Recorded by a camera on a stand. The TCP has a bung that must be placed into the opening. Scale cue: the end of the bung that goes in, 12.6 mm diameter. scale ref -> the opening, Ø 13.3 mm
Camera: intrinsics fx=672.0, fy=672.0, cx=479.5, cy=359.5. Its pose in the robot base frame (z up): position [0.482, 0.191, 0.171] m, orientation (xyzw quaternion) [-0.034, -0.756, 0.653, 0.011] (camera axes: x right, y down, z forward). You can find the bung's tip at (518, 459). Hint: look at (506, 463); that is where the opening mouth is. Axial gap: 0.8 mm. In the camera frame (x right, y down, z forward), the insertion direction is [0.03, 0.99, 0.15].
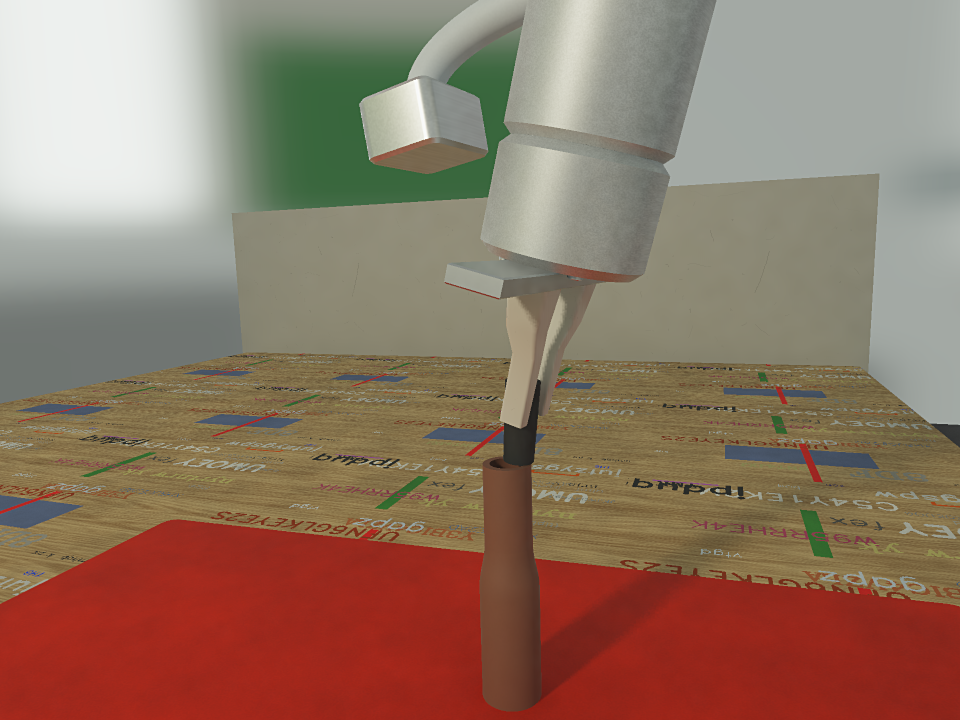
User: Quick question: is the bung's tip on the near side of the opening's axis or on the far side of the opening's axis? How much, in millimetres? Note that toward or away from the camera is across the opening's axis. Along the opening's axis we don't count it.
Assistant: Far side, 1.5 mm
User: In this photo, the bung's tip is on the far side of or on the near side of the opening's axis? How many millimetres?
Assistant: Far side, 1.5 mm
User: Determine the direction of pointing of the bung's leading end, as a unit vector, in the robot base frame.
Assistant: [0.06, -0.09, -0.99]
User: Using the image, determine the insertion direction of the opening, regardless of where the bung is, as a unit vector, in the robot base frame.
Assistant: [0.00, 0.00, -1.00]
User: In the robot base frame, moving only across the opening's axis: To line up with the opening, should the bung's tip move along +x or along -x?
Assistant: +x
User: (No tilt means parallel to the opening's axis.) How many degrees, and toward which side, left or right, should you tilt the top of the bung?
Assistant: 4 degrees, left
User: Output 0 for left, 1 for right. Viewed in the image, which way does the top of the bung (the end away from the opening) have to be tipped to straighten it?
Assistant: 0
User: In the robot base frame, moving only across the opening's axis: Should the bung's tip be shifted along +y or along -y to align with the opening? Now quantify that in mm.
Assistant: +y, 1.0 mm
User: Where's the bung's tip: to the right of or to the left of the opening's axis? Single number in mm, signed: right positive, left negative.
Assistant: +4.5
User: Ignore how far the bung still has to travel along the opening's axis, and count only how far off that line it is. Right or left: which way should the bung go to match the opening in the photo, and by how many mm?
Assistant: Left, 4.5 mm
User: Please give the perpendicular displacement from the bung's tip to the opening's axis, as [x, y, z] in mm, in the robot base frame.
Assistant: [4.6, 1.0, 0.0]
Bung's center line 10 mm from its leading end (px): (520, 435)
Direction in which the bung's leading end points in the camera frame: [-0.04, 0.97, 0.23]
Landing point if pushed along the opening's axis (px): (518, 461)
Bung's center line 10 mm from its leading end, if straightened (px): (518, 434)
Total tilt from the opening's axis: 6°
